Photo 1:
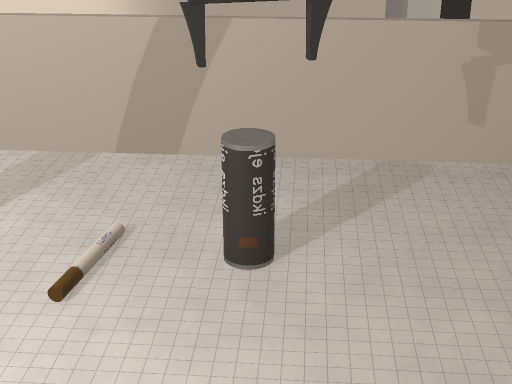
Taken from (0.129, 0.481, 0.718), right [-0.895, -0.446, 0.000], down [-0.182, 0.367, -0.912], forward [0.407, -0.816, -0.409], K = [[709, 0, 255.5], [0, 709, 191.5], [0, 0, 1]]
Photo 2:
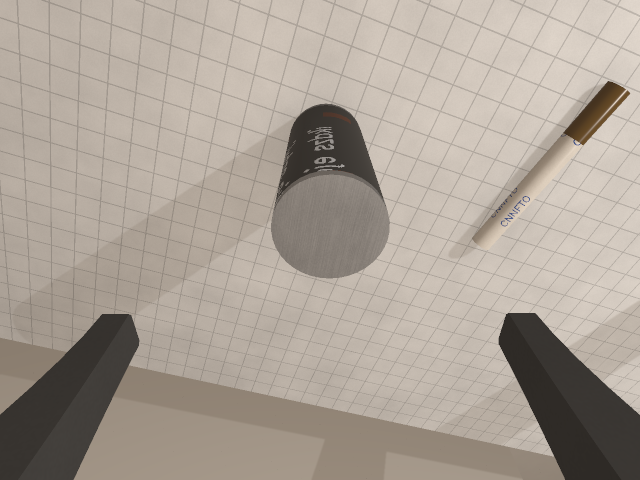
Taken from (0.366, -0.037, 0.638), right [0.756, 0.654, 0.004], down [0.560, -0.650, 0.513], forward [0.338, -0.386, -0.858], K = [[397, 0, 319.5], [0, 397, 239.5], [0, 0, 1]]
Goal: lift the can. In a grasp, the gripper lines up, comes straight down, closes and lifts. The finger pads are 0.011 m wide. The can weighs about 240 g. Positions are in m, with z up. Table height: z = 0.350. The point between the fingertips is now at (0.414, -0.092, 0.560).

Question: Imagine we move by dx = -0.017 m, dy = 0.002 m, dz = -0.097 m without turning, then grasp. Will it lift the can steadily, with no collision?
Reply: No
